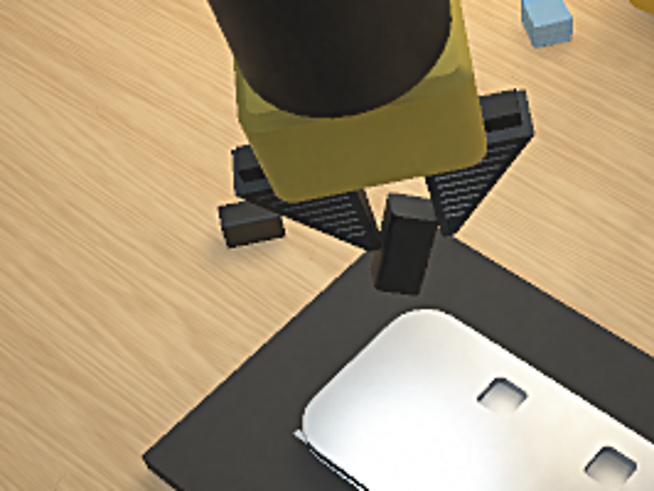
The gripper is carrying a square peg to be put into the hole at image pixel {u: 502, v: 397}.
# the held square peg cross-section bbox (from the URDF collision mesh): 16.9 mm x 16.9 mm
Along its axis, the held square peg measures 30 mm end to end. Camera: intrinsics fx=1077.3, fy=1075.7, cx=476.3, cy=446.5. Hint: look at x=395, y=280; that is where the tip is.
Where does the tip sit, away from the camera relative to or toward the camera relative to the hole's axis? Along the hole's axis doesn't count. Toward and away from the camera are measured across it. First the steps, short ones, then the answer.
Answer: Tip at x=395, y=280, hole at x=502, y=397
Gap along the axis ≈ 90.9 mm
Pushed straight in, it lands at x=413, y=415
Its miss has a component of 12.3 px toward the camera
Scale that way ≈ 1.94 px/mm
Offset = 12.3 / 1.94 = 6.3 mm
So: Toward
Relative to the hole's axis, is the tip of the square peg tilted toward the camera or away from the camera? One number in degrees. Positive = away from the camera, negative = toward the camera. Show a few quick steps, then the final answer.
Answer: If it were straight, the square peg would be seen about 40° from end-on
It's seen about 61° from end-on
Its top leans 61 - 40 = 21° away from the camera, so its tip points toward the camera
So: -21
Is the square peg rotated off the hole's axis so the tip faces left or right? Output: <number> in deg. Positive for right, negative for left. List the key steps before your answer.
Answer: Tip at x=395, y=280
20 mm back along its center line: x=407, y=232
If it were straight, that would be at x=390, y=243
The difference has a component of 17.3 px right
At about 2.9 px/mm, that's 17.3 / 2.9 = 6.0 mm
Its top leans asin(6.0 / 20) = 17° that way, so its tip points left
So: -17
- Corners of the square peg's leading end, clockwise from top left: x=369, y=265, x=414, y=271, x=421, y=296, x=374, y=290
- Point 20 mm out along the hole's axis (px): x=502, y=371
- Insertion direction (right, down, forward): [0.02, 0.51, 0.86]
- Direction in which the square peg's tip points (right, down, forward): [-0.26, 0.76, 0.60]
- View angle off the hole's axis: 33°
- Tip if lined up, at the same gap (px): x=502, y=260
